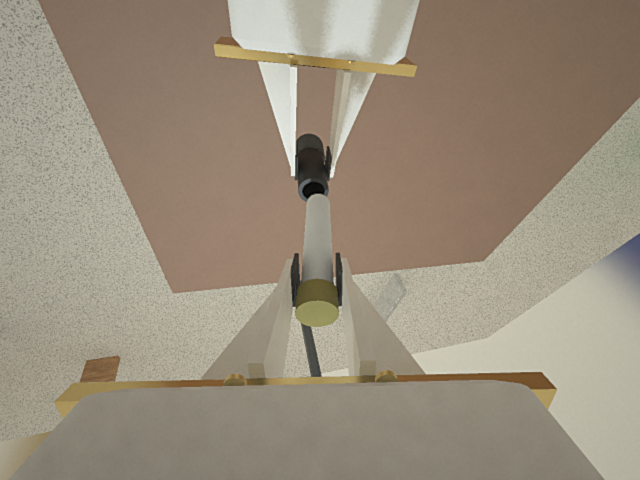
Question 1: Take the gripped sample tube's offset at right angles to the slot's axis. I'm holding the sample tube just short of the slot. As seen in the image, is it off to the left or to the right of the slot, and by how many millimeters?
To the right, 2.5 mm
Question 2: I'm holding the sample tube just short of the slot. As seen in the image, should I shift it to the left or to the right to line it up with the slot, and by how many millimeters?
To the left, 2.5 mm
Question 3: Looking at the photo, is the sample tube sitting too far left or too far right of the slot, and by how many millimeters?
Too far right, 2.5 mm
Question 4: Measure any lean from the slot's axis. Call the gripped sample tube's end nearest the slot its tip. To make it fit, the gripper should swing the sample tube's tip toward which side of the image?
Left
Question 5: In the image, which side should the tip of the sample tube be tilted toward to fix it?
Left
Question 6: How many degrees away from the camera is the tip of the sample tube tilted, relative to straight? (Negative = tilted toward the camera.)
9.2°
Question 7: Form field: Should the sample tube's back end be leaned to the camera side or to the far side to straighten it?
The back end should be leaned 9.2° to the far side.
